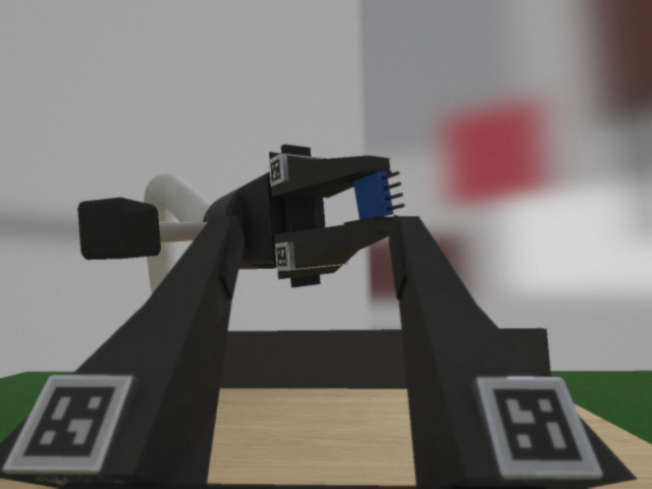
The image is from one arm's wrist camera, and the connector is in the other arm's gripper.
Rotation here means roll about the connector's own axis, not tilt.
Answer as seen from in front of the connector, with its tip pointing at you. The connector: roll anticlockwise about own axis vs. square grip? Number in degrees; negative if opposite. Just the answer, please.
6
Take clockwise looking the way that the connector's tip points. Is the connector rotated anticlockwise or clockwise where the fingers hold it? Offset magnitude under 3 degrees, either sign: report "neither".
clockwise
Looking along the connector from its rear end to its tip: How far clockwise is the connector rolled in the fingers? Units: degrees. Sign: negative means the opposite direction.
6
